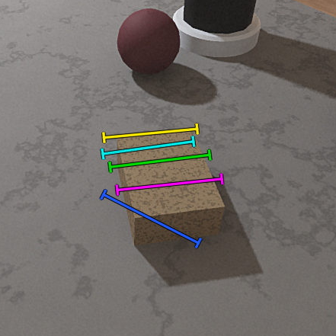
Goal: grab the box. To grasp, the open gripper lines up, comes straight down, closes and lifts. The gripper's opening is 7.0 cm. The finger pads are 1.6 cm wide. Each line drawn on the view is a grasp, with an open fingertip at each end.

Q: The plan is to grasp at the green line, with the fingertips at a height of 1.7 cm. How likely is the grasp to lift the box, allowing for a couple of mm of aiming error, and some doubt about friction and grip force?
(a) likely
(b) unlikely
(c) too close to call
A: a
